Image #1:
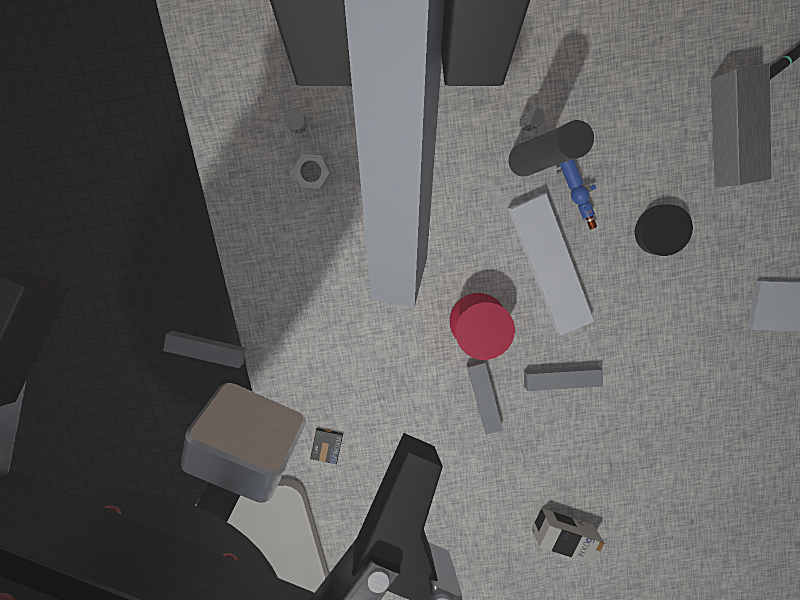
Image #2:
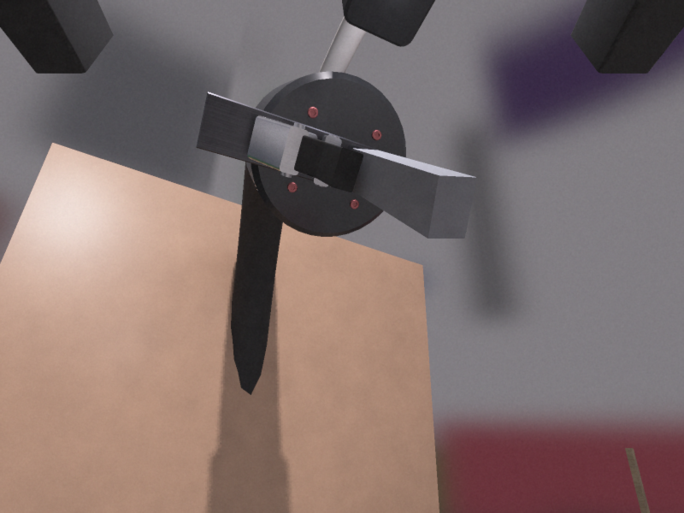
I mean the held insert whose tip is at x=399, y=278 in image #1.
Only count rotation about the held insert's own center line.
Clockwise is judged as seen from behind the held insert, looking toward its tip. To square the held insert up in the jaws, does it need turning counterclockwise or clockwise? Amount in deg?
13° counterclockwise
